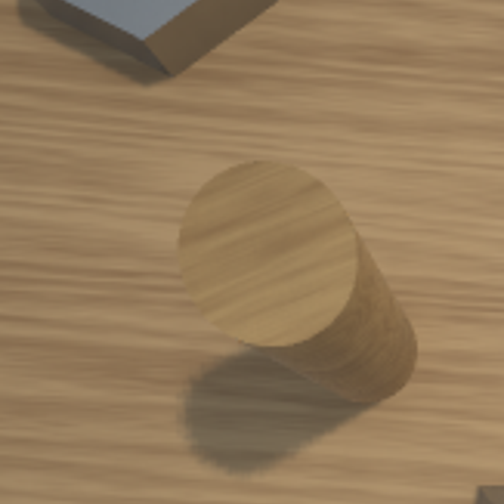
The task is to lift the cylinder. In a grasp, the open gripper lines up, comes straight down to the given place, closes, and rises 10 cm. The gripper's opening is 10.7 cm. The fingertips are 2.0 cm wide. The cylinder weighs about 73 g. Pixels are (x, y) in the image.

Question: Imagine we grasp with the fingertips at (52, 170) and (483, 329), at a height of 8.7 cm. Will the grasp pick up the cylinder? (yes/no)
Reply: yes
